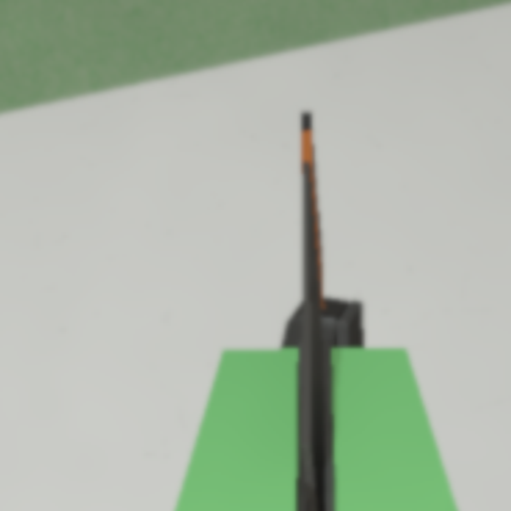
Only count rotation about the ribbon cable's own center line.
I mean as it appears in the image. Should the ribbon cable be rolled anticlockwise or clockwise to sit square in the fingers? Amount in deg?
Clockwise, 4°
